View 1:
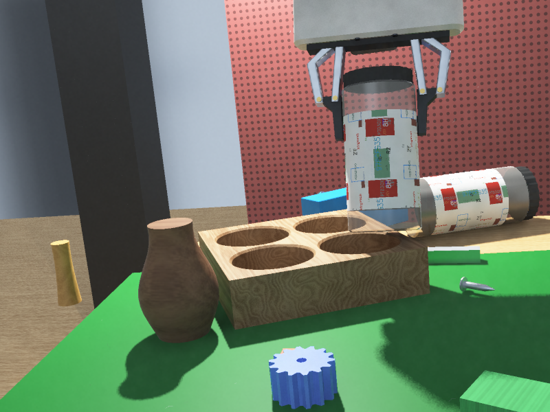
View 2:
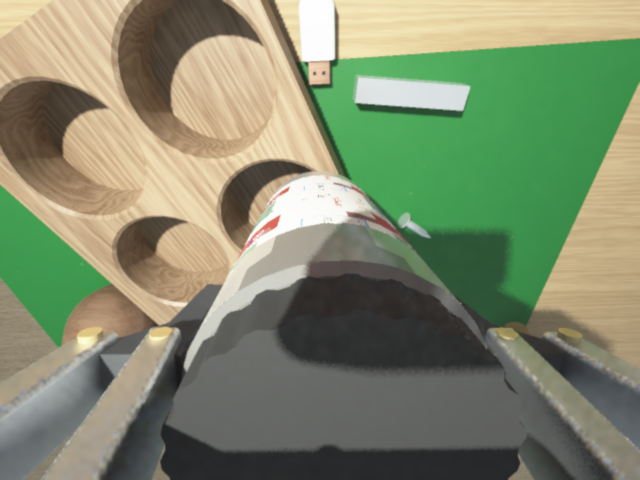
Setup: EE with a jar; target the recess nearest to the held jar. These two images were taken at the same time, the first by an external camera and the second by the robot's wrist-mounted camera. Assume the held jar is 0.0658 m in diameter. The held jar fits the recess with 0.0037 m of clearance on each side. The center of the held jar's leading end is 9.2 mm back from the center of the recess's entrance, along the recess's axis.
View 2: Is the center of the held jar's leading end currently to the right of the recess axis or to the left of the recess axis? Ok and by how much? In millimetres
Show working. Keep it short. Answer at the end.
Leading end at (319, 227), recess at (280, 219)
Gap along the axis ≈ 9.2 mm
Pushed straight in, it lands at (318, 219)
Its miss has a component of 38.3 px to the right
Scale that way ≈ 1.62 px/mm
Offset = 38.3 / 1.62 = 23.6 mm
Answer: 23.6 mm right
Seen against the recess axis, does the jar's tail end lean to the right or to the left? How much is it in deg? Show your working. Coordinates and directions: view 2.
Leading end at (319, 227)
50 mm back along its center line: (322, 259)
If it were straight, that would be at (322, 282)
The difference has a component of 1.5 px to the left
At about 2.18 px/mm, that's 1.5 / 2.18 = 0.7 mm
Its tail end leans asin(0.7 / 50) = 1° that way, so its leading end points to the right
Answer: 1° left
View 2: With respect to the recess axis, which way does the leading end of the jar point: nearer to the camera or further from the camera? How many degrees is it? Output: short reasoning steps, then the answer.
Leading end at (319, 227)
50 mm back along its center line: (322, 259)
If it were straight, that would be at (322, 282)
The difference has a component of 20.8 px nearer to the camera
At about 1.72 px/mm, that's 20.8 / 1.72 = 12.1 mm
Its tail end leans asin(12.1 / 50) = 14° that way, so its leading end points further from the camera
Answer: 14° further
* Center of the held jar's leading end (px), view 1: (385, 231)
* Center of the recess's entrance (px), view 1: (359, 241)
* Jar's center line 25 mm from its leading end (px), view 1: (383, 203)
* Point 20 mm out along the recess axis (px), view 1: (357, 220)
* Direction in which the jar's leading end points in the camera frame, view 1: [0.04, 1.00, -0.03]
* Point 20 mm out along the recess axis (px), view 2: (277, 237)
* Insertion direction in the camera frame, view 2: [-0.03, -0.57, 0.82]
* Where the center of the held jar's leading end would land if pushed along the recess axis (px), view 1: (385, 240)
